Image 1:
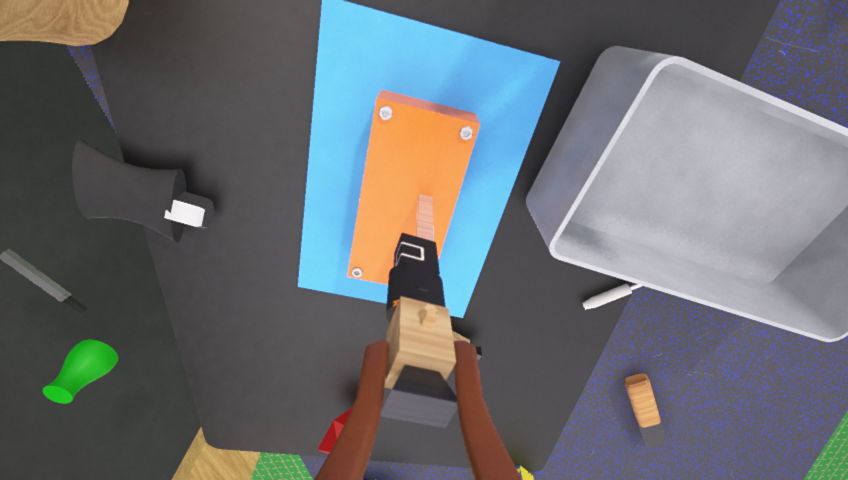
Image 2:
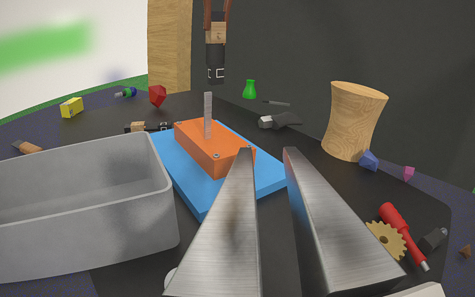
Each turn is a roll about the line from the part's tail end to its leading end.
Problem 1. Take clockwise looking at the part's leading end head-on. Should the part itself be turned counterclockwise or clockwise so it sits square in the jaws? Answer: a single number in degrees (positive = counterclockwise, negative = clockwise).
-20
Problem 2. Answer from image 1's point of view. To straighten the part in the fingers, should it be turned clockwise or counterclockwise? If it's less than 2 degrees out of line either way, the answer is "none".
Counterclockwise
